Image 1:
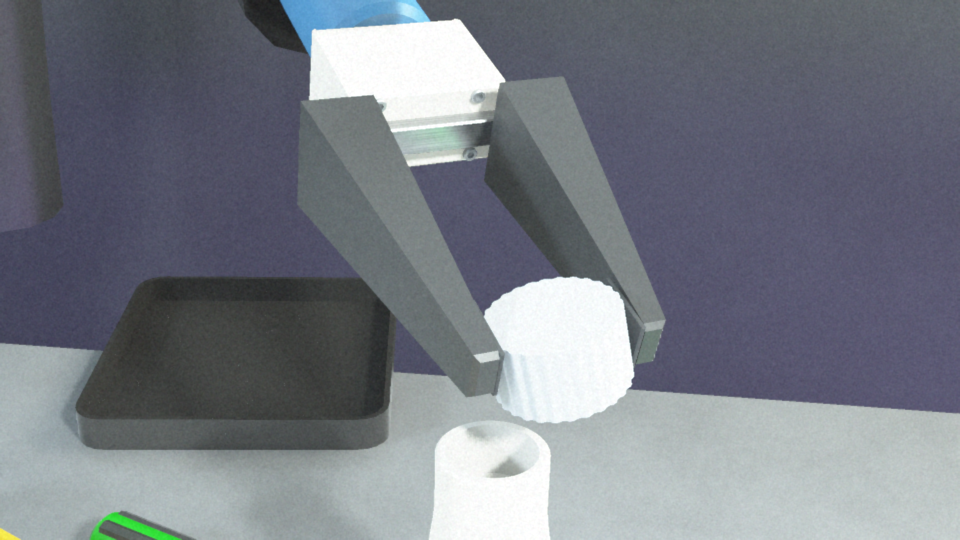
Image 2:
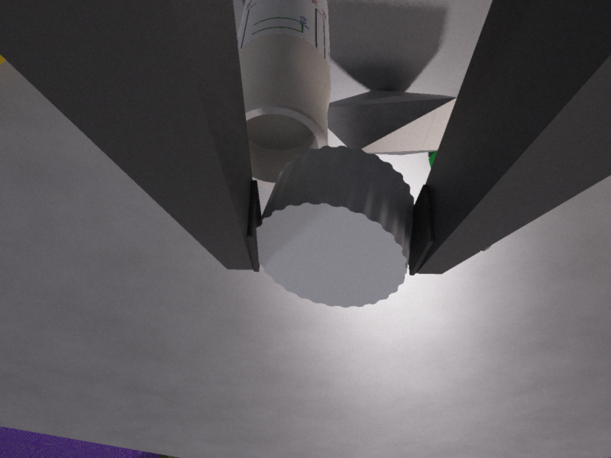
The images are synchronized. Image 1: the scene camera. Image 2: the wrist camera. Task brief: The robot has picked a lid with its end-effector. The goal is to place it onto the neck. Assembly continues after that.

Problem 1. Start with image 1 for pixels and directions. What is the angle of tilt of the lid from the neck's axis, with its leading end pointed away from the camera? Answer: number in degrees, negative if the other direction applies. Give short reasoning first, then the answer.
If it were straight, the lid would be seen about 60° from end-on
It's seen about 55° from end-on
Its back end leans 60 - 55 = 5° towards the camera, so its leading end points away from the camera
Answer: 5
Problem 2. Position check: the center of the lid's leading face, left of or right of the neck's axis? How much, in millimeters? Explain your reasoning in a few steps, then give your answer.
Leading end at (563, 379), neck at (492, 450)
Gap along the axis ≈ 19.3 mm
Pushed straight on, it lands at (559, 439)
Its miss has a component of 66.3 px right
Scale that way ≈ 3.64 px/mm
Offset = 66.3 / 3.64 = 18.2 mm
Answer: 18.2 mm right
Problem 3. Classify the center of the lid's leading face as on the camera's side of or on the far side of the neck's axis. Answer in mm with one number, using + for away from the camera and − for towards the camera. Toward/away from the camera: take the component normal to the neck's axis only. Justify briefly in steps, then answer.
Image 1: leading end at (563, 379), neck at (492, 450)
Image 2: leading end at (343, 202), neck at (274, 150)
Let g be the gap along the axis, d the offset away from image 1's camera, and s the offset to the right in image 1
s ≈ 18.2 mm
In image 1 it looks 19.7 mm out along the axis: 0.83 g + 0.56 d - 0.02 s = 19.7
In image 2 it looks 12.2 mm out along the axis: 0.63 g - 0.72 d + 0.29 s = 12.2
Solving: g = 19.3 mm, d = 7.3 mm
Answer: 7.3
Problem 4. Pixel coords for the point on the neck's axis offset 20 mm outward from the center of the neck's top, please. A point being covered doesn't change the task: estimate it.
(494, 387)
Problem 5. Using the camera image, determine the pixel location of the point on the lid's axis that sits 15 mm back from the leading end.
(554, 333)
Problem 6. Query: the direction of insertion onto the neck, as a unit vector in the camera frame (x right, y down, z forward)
[-0.03, 0.90, 0.42]
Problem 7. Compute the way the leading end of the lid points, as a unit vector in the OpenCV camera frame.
[0.19, 0.86, 0.48]
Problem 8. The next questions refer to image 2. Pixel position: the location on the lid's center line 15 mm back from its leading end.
(332, 242)
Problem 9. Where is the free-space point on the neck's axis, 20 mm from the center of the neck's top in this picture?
(271, 198)
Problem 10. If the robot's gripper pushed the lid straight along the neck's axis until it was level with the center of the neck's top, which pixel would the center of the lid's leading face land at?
(340, 156)
